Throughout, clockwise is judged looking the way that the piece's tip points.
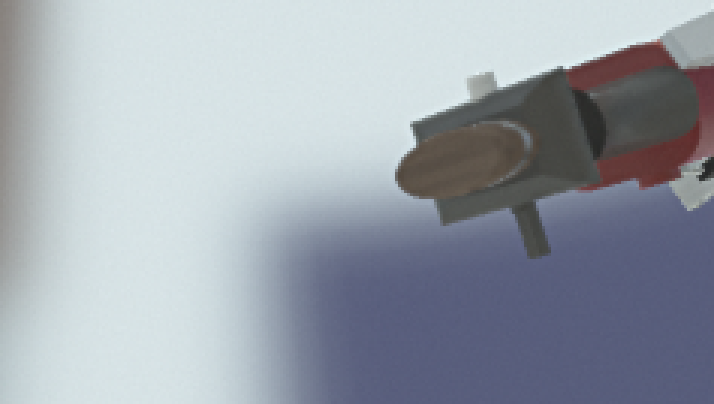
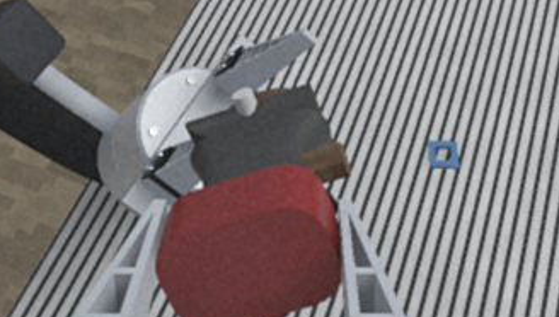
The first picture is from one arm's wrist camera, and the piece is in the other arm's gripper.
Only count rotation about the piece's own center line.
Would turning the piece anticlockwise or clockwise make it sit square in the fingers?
clockwise

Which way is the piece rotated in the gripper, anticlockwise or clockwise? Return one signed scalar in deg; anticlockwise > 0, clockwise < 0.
20
